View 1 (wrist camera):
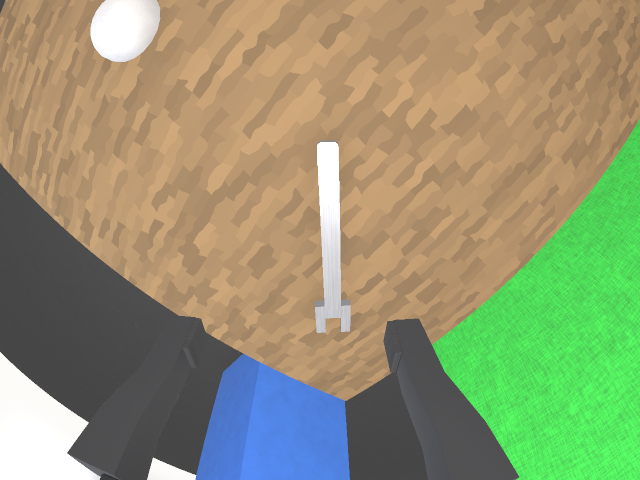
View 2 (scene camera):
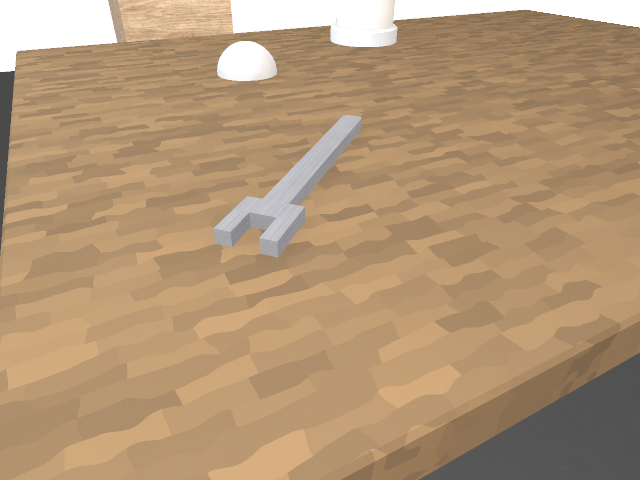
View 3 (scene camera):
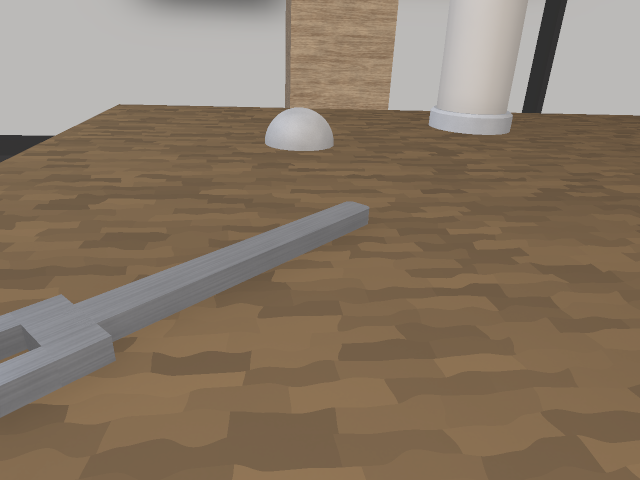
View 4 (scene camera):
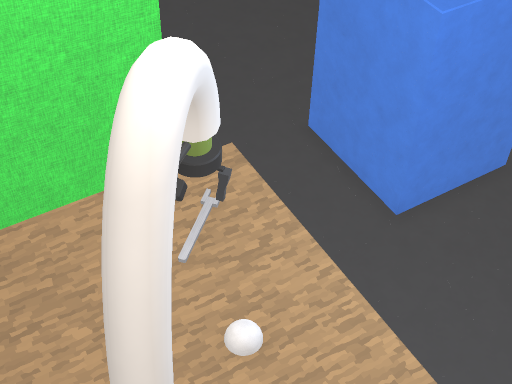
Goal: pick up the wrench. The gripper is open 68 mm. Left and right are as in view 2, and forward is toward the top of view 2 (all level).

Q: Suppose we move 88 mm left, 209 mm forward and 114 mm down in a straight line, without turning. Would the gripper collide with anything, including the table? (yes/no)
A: yes
